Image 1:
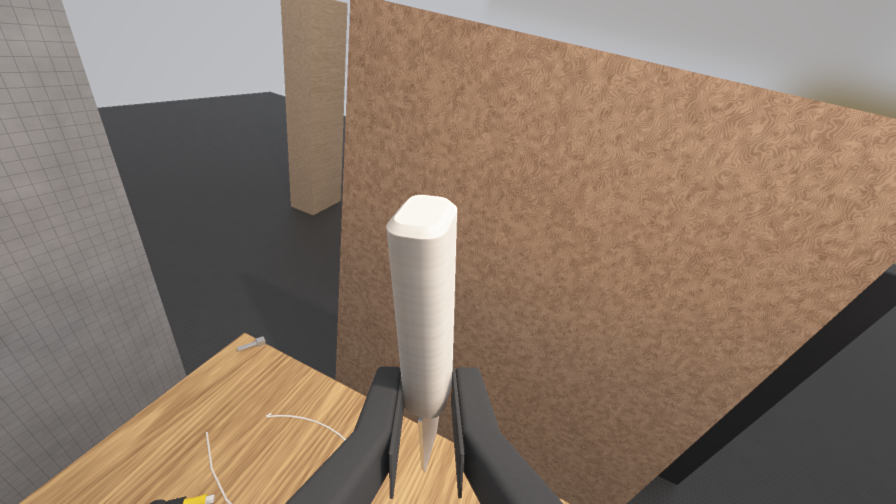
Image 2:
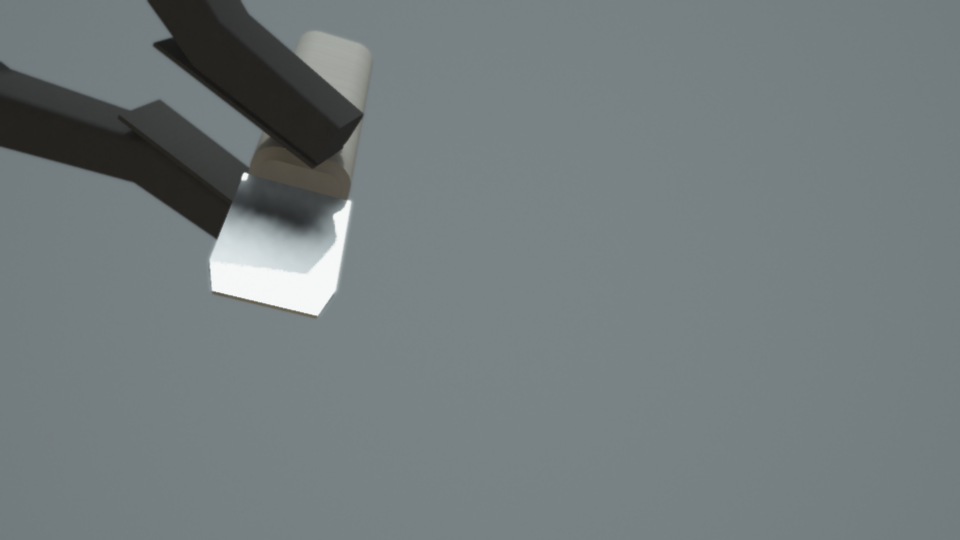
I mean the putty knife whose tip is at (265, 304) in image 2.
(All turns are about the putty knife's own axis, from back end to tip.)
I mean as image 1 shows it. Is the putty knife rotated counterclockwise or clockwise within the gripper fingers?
Clockwise
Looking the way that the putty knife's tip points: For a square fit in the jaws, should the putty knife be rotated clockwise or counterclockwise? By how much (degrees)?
15.4° counterclockwise
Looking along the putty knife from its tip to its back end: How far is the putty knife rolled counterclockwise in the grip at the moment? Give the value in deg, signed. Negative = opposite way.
15.4
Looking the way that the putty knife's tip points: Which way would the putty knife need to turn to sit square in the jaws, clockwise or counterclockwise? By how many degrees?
15.4° counterclockwise
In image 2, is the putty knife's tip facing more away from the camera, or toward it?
Toward
